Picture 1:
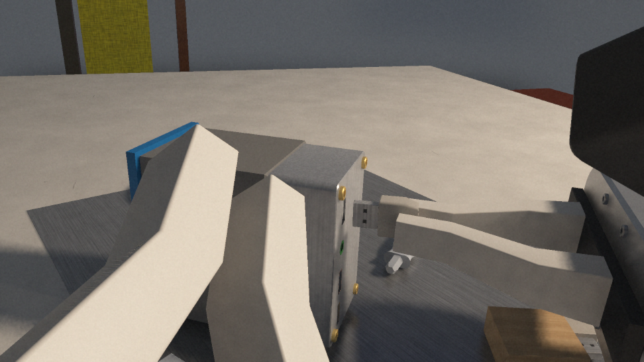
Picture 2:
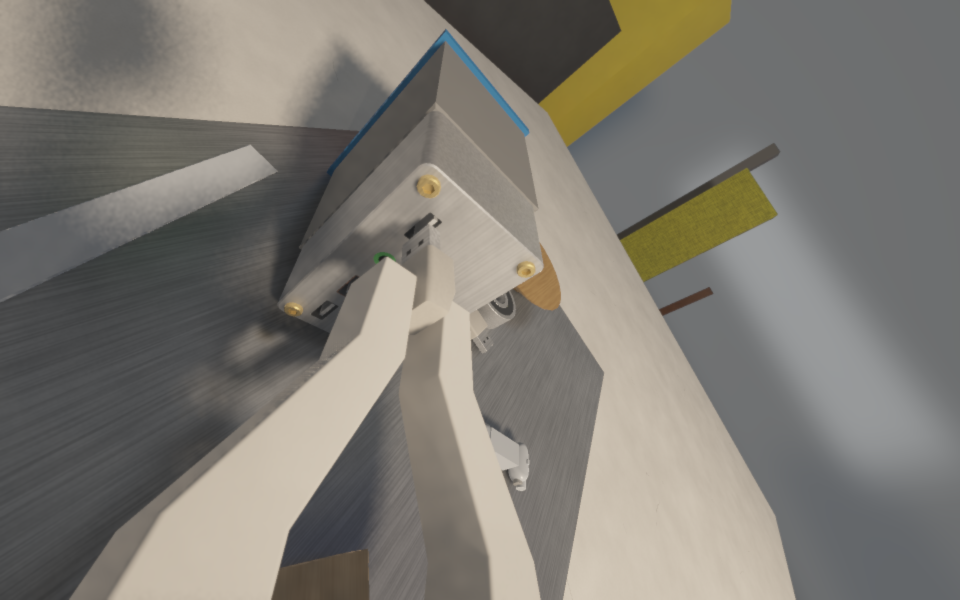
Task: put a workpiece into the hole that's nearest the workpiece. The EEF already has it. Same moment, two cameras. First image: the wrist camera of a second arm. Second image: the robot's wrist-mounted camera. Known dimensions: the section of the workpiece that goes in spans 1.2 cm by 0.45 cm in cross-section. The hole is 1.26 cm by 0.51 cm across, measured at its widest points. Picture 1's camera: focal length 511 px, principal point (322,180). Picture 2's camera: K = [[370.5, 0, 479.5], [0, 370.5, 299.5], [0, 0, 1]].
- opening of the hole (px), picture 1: (343,211)
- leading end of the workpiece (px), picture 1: (353,213)
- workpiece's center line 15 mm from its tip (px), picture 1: (385,216)
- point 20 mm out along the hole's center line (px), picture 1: (385,218)
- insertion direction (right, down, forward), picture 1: [-0.95, -0.14, 0.26]
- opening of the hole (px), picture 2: (422,228)
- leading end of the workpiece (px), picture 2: (420,238)
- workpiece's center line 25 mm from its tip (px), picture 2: (420,304)
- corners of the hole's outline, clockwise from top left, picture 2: (403,234), (430,211), (442,222), (415,244)
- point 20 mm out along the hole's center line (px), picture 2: (416,275)
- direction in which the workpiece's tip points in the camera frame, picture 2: [-0.09, -0.78, 0.62]
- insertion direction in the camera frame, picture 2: [-0.01, -0.76, 0.65]
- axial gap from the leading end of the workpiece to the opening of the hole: 0.0047 m
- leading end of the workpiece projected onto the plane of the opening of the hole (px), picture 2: (422,228)
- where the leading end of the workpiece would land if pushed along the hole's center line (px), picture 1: (343,211)
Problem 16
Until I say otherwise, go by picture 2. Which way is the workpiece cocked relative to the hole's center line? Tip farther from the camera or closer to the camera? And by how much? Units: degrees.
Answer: closer, 1 degree
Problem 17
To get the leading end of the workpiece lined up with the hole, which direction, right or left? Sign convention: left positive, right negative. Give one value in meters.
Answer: -0.0001
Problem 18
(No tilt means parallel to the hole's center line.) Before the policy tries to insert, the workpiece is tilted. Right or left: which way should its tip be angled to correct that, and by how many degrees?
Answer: Right, 5 degrees
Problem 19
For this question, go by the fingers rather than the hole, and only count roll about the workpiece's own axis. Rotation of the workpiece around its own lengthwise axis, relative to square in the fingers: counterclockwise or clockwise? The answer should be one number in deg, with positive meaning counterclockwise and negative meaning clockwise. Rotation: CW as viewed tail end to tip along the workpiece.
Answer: 0
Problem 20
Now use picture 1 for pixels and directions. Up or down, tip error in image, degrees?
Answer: Down 4°
